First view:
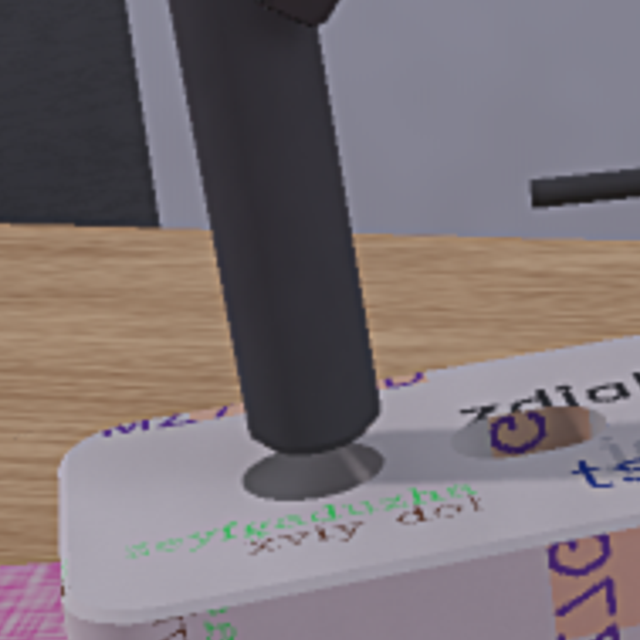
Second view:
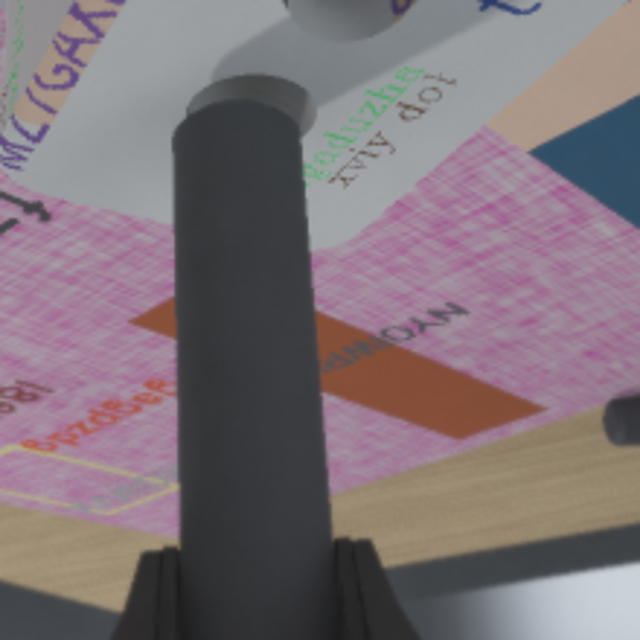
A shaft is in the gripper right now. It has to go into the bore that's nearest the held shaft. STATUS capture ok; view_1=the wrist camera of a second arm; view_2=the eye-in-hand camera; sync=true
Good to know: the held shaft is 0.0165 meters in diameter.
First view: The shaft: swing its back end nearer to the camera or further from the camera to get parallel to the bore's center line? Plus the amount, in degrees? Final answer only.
further, 1 degree

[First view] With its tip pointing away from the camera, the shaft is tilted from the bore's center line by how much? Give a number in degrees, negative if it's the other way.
1

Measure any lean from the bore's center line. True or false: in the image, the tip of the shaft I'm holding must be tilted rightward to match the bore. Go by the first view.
False

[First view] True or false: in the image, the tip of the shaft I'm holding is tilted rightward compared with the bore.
True

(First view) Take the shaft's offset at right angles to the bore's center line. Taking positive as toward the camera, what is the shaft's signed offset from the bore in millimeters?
-3.2 mm
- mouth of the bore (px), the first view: [313, 470]
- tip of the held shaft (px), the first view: [317, 433]
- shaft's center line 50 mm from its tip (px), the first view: [250, 51]
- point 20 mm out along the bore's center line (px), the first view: [292, 320]
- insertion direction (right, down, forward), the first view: [0.07, 0.96, 0.29]
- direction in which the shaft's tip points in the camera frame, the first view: [0.09, 0.94, 0.32]
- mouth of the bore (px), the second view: [251, 116]
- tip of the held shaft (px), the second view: [236, 126]
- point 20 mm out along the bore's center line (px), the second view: [258, 246]
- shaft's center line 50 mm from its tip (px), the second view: [255, 513]
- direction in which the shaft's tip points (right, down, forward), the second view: [-0.05, -0.89, 0.45]
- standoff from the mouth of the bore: 3.6 mm
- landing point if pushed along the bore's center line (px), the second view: [235, 104]
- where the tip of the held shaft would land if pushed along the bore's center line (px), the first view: [321, 459]
